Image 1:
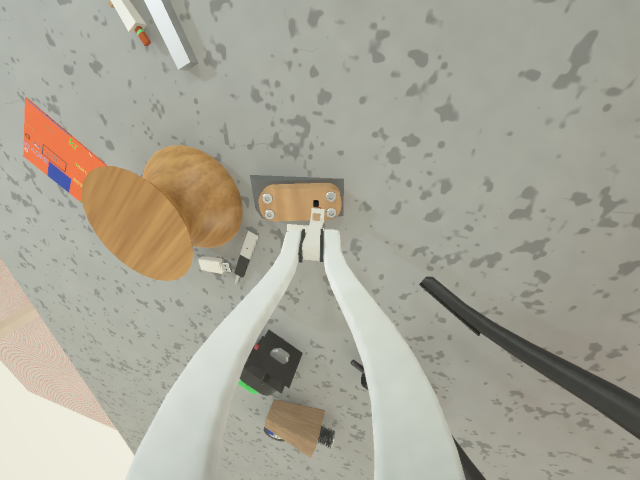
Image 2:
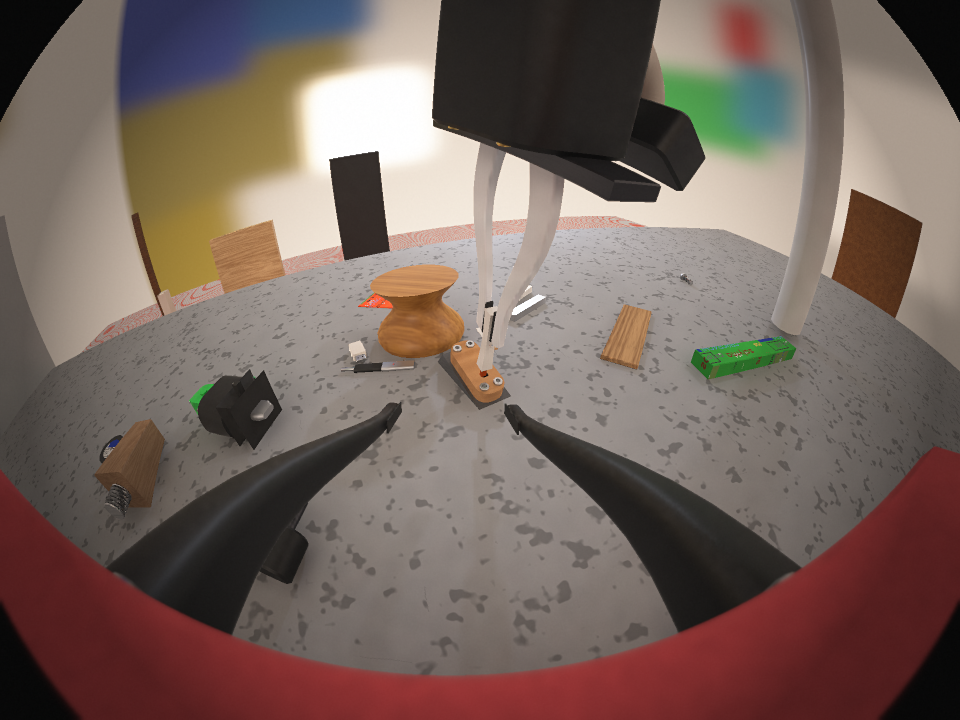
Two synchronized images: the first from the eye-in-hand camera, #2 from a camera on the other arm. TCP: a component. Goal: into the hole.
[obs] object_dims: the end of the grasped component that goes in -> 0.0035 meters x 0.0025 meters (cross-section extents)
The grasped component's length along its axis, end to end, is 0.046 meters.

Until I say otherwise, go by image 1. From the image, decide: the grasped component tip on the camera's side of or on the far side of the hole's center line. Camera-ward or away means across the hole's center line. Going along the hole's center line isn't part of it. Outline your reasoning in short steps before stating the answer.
Image 1: tip at (318, 210), hole at (315, 203)
Image 2: tip at (482, 374), hole at (484, 374)
Let g be the gap along the axis, d the offset away from image 1's camera, and s the offset to the right in image 1
s ≈ 1.7 mm
In image 1 it looks 3.2 mm out along the axis: 0.36 g + 0.93 d - 0.02 s = 3.2
In image 2 it looks -0.2 mm out along the axis: 0.65 g - 0.41 d - 0.64 s = -0.2
Solving: g = 2.9 mm, d = 2.4 mm
So: far side
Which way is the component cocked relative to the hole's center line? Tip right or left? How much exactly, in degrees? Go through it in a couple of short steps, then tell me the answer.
Tip at (318, 210)
30 mm back along its center line: (314, 234)
If it were straight, that would be at (317, 236)
The difference has a component of 3.5 px left
At about 2.3 px/mm, that's 3.5 / 2.3 = 1.5 mm
Its rear end leans asin(1.5 / 30) = 3° that way, so its tip points right
So: 3° right
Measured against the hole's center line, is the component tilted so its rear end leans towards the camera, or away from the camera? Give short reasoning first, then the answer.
Tip at (318, 210)
30 mm back along its center line: (314, 234)
If it were straight, that would be at (317, 236)
The difference has a component of 2.4 px towards the camera
At about 2.02 px/mm, that's 2.4 / 2.02 = 1.2 mm
Its rear end leans asin(1.2 / 30) = 2° that way, so its tip points away from the camera
So: towards
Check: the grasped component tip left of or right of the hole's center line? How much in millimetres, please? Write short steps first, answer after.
Tip at (318, 210), hole at (315, 203)
Gap along the axis ≈ 2.9 mm
Pushed straight in, it lands at (318, 207)
Its miss has a component of 3.1 px right
Scale that way ≈ 1.83 px/mm
Offset = 3.1 / 1.83 = 1.7 mm
So: 1.7 mm right
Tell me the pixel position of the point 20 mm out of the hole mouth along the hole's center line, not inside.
(314, 219)
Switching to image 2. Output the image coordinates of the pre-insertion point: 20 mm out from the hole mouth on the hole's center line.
(488, 351)
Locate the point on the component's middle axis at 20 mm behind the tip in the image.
(487, 349)
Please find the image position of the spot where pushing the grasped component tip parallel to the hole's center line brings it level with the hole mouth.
(482, 378)
